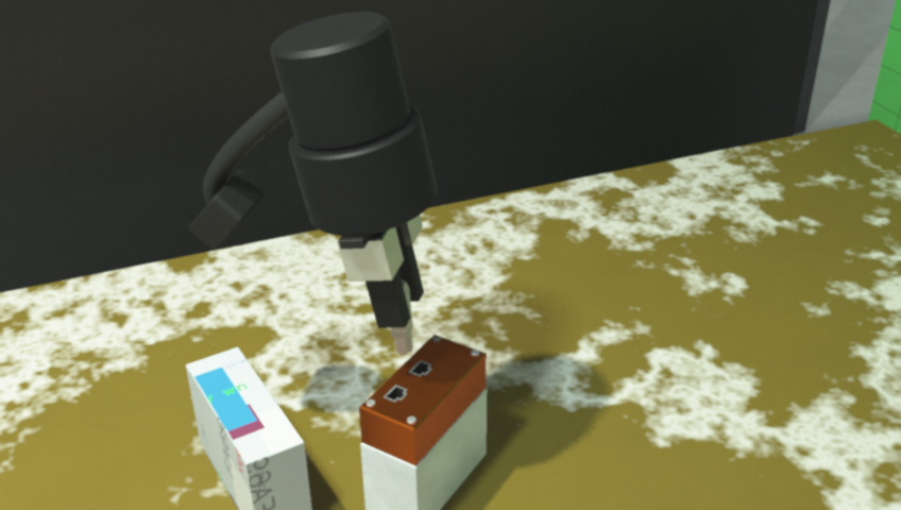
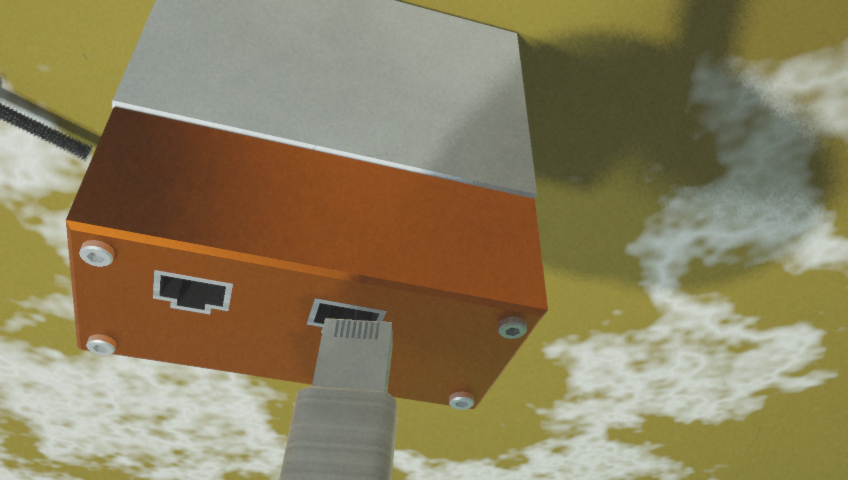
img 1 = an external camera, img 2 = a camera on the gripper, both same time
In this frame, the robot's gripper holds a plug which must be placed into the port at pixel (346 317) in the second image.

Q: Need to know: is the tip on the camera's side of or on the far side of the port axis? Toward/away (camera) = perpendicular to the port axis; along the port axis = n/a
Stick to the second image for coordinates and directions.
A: camera's side
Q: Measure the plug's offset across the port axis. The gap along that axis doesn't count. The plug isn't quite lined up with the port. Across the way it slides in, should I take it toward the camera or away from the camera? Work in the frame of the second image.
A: away
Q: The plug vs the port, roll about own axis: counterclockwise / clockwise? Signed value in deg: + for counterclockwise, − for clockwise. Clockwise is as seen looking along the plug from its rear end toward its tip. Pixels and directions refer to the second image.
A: 16
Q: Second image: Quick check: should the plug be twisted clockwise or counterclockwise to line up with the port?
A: clockwise
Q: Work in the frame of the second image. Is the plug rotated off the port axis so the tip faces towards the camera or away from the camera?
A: away
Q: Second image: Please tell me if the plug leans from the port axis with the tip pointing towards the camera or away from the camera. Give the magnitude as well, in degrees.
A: away, 2°
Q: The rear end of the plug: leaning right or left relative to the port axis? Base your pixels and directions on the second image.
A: left
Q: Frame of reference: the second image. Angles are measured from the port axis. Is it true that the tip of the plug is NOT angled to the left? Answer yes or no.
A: yes
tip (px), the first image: [404, 349]
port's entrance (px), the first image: [420, 368]
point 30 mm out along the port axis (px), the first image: [419, 332]
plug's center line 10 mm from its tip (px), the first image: [403, 337]
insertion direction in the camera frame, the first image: [0.01, 0.84, 0.54]
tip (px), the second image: [359, 330]
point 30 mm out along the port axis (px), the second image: [333, 462]
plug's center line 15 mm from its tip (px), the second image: [348, 405]
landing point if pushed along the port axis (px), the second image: [363, 281]
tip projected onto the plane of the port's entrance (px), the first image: [404, 361]
